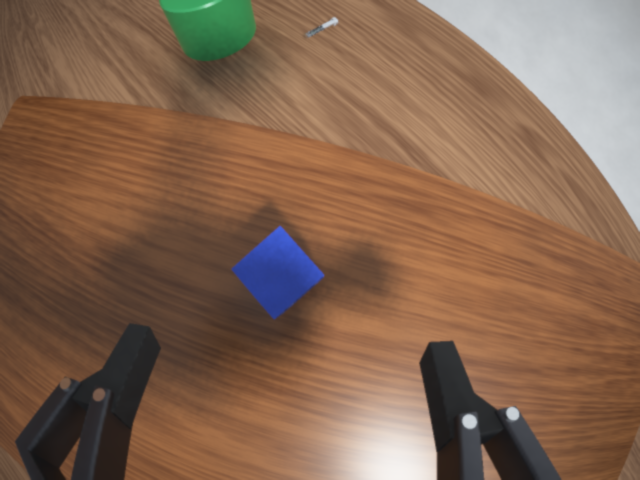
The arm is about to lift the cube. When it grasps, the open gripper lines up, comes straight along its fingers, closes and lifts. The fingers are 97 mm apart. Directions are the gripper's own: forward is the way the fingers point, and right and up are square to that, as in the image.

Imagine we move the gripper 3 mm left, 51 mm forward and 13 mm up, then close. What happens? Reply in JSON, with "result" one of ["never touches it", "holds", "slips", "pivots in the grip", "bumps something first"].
{"result": "slips"}
